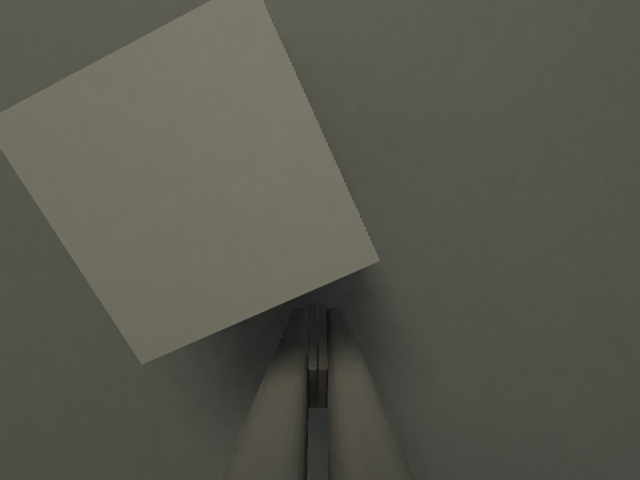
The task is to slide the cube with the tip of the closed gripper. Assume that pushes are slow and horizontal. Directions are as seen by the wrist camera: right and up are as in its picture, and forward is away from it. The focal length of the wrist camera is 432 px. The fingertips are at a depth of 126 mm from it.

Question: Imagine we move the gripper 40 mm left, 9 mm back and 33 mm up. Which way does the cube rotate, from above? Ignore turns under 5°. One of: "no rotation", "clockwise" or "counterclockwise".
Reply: clockwise

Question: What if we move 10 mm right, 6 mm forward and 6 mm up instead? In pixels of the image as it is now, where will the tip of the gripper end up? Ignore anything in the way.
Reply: (349, 303)
